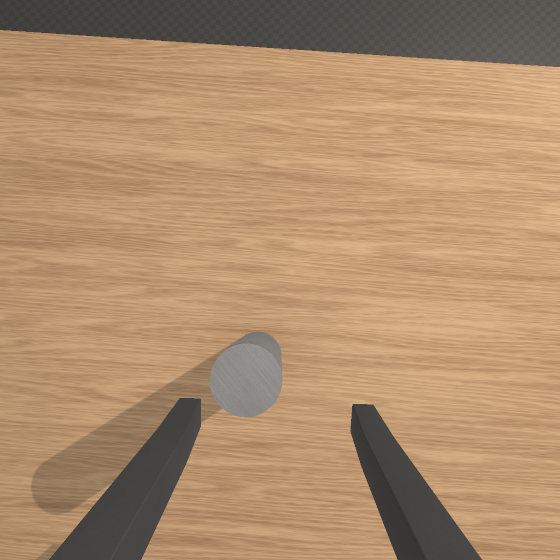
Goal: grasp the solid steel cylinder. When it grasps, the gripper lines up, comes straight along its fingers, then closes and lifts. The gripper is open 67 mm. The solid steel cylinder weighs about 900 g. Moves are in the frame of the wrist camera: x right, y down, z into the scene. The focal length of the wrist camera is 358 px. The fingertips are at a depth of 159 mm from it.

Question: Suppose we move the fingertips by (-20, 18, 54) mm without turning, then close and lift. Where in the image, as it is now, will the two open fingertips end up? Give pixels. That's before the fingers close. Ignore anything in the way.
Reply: (187, 408) and (299, 412)

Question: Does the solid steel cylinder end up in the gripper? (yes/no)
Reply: no
